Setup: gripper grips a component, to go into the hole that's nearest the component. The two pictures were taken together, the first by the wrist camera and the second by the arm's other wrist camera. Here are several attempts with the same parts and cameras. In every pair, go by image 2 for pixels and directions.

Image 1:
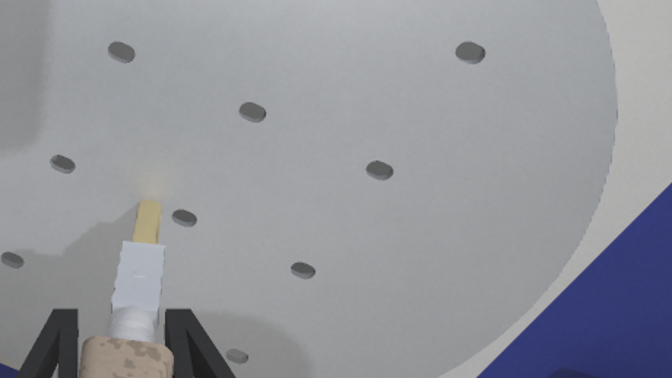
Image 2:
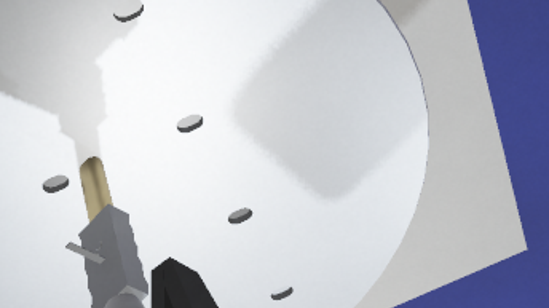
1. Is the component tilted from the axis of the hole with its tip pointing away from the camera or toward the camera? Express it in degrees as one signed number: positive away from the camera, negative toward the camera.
1
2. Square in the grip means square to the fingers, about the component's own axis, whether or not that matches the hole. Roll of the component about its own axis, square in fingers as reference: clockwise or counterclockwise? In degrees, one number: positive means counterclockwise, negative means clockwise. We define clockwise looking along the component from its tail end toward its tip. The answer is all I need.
0
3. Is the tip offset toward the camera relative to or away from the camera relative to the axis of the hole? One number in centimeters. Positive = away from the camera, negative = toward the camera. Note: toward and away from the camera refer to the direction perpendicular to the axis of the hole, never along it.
-0.34
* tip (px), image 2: (90, 166)
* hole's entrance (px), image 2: (55, 184)
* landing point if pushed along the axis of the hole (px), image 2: (90, 165)

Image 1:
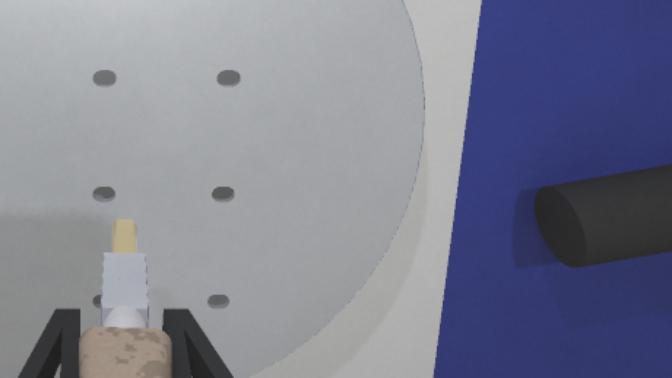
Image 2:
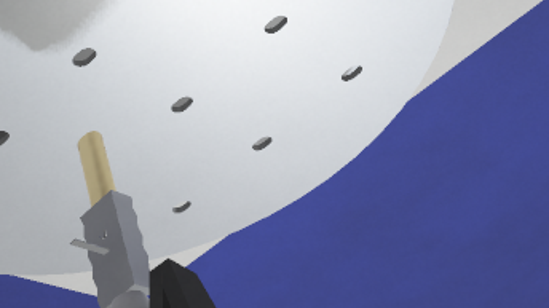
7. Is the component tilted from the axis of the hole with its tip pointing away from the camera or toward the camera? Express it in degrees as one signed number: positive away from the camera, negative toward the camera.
2
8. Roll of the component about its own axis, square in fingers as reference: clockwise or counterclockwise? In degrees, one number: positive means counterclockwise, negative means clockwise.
0
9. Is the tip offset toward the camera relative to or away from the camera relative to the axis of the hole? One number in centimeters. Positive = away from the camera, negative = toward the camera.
0.33
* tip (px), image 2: (89, 139)
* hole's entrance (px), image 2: (84, 57)
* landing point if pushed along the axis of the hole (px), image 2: (75, 71)

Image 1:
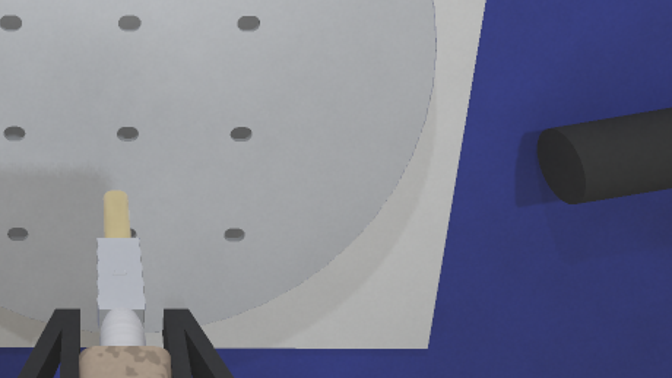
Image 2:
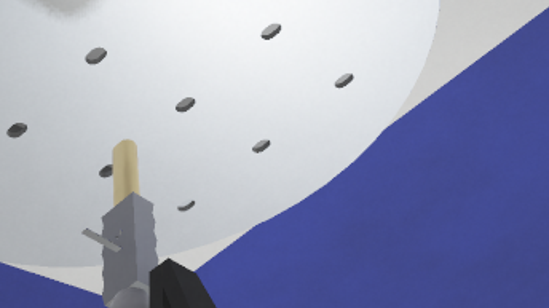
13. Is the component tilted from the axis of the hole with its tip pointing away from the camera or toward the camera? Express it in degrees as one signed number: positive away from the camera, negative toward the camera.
6
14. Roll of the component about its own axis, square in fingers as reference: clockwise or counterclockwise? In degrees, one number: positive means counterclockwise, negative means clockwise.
0
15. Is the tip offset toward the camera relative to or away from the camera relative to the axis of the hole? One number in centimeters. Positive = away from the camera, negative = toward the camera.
-0.31
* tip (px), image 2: (124, 148)
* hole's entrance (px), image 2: (95, 56)
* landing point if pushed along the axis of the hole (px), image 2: (104, 43)

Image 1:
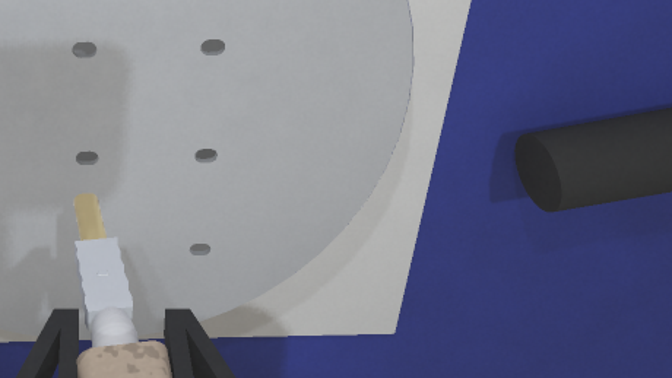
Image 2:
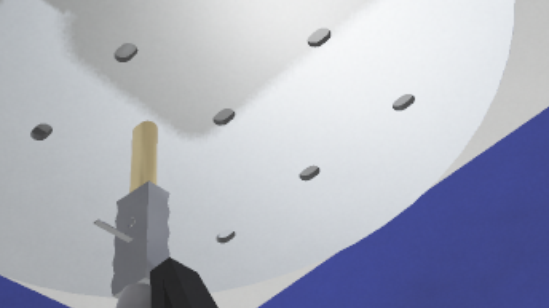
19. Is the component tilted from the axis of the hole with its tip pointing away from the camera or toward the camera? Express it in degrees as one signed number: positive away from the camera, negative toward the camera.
-5
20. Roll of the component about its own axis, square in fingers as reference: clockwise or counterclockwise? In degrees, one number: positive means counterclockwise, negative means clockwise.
0
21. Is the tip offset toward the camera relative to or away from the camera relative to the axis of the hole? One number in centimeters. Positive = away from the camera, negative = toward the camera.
0.21
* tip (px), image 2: (145, 128)
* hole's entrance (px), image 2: (125, 52)
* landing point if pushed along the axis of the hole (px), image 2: (139, 60)
